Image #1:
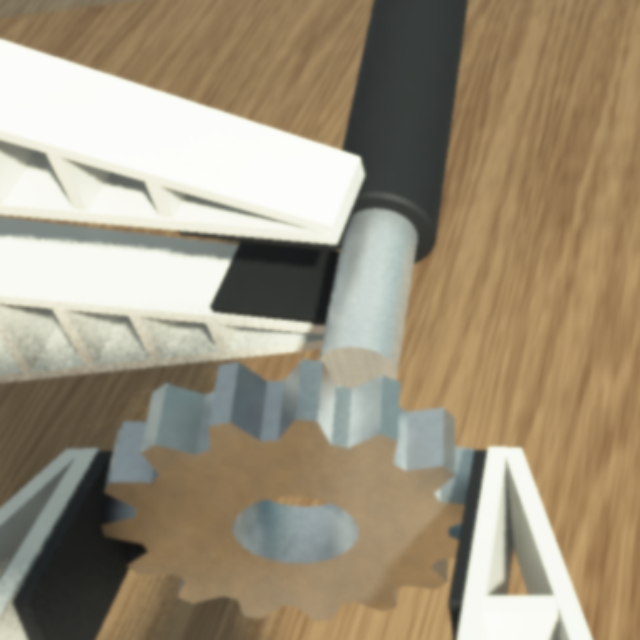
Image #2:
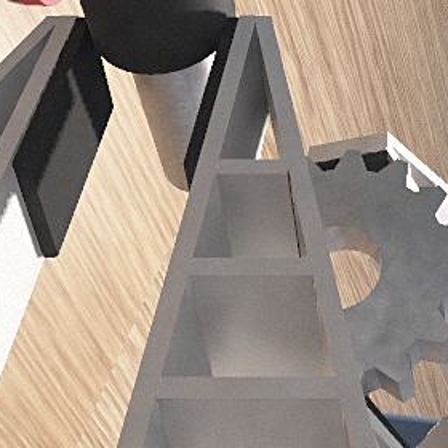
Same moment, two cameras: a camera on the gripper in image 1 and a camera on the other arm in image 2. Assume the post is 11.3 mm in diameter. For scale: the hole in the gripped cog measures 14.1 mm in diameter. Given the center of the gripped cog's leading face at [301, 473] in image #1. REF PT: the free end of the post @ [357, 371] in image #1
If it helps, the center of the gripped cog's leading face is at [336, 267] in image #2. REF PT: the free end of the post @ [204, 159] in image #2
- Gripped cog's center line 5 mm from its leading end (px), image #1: [298, 508]
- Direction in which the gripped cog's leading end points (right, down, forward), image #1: [-0.09, -0.77, 0.64]
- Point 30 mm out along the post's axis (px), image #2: [236, 273]
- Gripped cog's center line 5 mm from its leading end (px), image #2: [340, 281]
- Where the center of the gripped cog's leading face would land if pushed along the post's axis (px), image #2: [317, 159]
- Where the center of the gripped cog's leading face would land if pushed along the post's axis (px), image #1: [336, 299]
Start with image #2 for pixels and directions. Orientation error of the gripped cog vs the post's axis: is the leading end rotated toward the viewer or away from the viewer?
Toward
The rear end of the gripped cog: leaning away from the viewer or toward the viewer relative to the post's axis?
Away
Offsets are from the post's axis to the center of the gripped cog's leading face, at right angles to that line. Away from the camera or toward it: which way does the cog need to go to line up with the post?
away
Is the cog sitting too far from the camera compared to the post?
No
